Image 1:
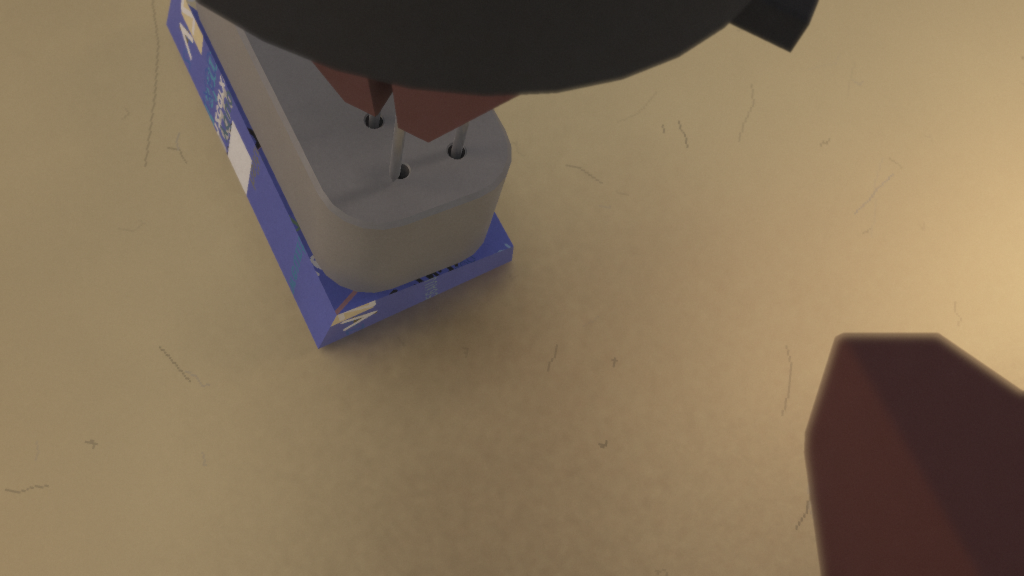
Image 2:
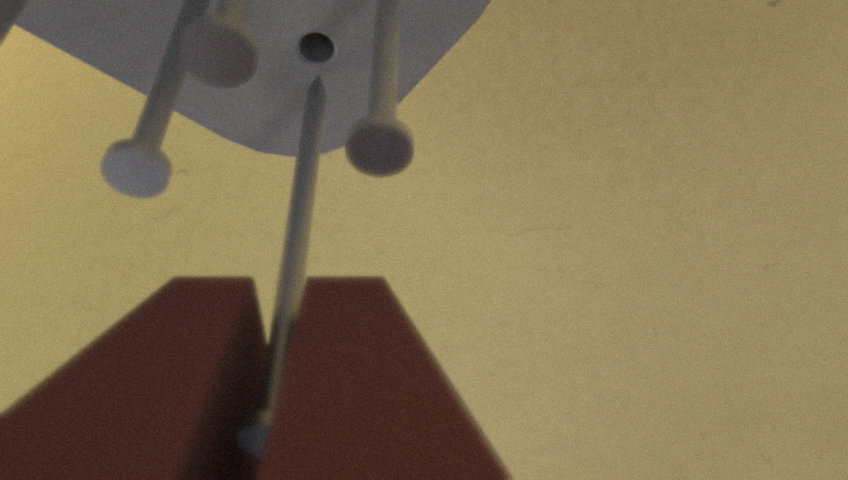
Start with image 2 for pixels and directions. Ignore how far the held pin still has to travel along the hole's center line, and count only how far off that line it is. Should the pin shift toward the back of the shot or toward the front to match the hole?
Toward the front

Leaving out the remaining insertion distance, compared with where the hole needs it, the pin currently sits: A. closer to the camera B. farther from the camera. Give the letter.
B

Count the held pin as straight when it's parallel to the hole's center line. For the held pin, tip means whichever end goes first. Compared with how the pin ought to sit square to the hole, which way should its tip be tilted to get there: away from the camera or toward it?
Away from the camera

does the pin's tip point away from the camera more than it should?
no

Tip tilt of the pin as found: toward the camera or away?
As found, the tip is tilted 1.9° toward the camera.
